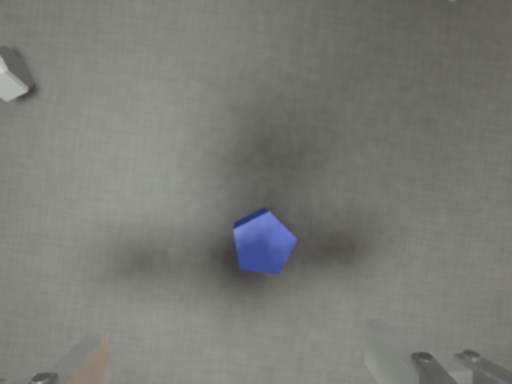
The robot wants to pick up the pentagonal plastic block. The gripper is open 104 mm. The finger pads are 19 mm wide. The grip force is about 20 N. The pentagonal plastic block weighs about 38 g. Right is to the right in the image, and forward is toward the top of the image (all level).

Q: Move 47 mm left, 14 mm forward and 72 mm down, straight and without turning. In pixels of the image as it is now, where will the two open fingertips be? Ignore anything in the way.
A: (77, 270) and (246, 264)

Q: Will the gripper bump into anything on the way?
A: No

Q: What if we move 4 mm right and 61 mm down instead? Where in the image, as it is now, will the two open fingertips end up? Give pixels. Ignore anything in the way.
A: (157, 297) and (329, 290)

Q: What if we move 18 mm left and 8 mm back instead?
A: (61, 377) and (321, 363)

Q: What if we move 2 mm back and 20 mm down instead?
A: (126, 335) and (348, 324)

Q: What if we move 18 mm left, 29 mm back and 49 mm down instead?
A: (111, 359) and (298, 349)

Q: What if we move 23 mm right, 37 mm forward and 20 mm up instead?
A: (152, 277) and (452, 266)

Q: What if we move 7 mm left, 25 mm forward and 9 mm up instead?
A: (76, 302) and (356, 290)

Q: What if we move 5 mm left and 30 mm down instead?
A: (124, 321) and (332, 311)
